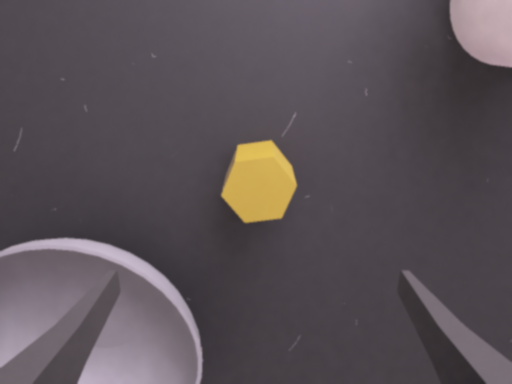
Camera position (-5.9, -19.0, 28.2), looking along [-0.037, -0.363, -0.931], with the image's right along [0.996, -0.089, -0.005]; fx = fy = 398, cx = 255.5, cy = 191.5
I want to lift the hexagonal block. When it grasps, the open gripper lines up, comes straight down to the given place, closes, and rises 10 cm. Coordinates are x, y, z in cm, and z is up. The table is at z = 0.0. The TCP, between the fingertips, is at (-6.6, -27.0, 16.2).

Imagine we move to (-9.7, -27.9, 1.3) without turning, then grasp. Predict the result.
A finger hits the hexagonal block on the way in.
